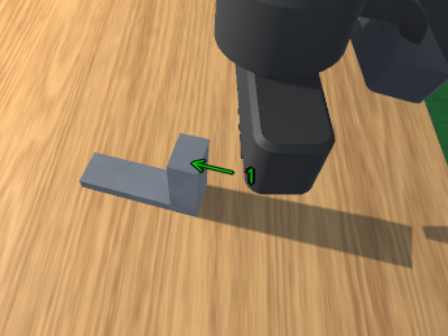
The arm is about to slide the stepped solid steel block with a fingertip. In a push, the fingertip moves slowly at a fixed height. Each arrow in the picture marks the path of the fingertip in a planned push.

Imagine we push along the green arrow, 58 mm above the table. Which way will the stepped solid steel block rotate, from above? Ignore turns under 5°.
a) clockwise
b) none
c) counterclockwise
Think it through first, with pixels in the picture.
The push goes from (232, 172) to (192, 163).
In the picture, it goes mostly left.
The center of mass is at (166, 178). Projected to the push's height, it's at (164, 154).
The push's line passes through the center of mass.
Pushing left, through the center of mass, slides it with almost no turn.
Answer: b
